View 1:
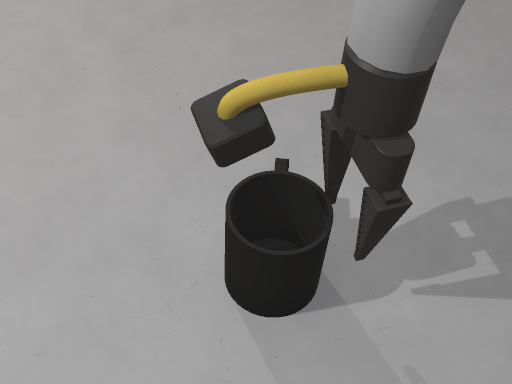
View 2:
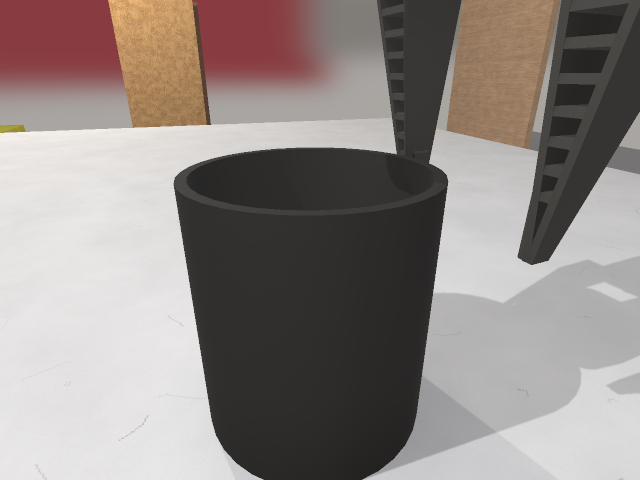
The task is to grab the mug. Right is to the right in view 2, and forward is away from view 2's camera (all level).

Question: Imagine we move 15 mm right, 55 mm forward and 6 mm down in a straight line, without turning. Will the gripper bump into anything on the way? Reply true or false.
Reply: false
